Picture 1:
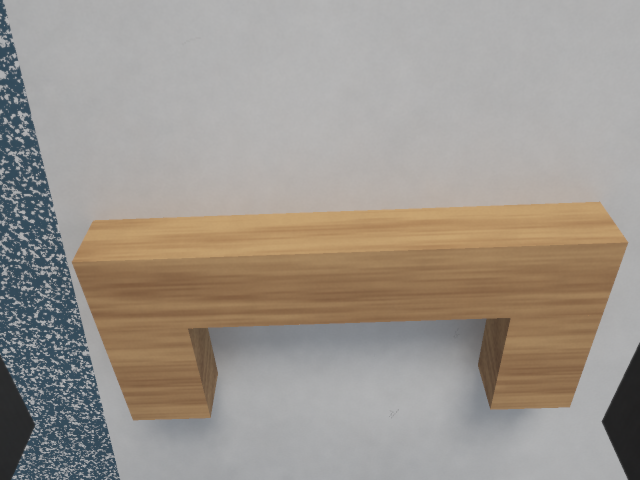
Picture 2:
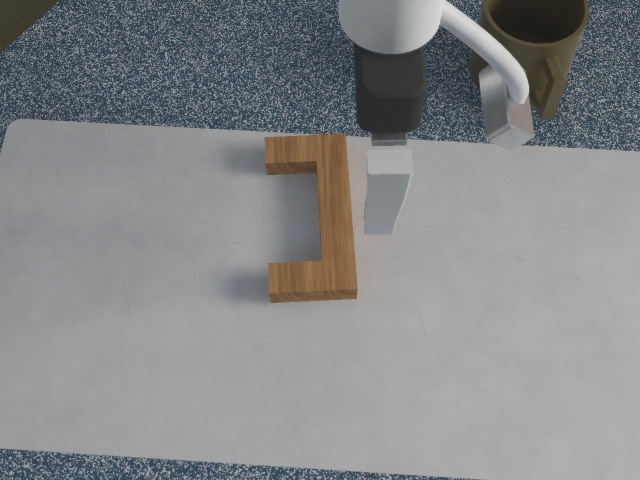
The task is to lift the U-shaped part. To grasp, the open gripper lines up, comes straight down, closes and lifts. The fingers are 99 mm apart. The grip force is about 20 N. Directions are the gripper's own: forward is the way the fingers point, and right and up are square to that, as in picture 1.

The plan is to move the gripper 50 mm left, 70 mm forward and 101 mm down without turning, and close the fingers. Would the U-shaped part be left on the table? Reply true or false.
true

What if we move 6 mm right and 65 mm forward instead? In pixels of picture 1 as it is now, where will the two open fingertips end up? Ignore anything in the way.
(145, 176) and (535, 174)

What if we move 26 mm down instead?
(60, 471) and (577, 468)

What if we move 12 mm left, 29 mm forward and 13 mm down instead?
(34, 317) and (490, 315)

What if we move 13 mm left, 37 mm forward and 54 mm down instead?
(87, 402) and (453, 400)
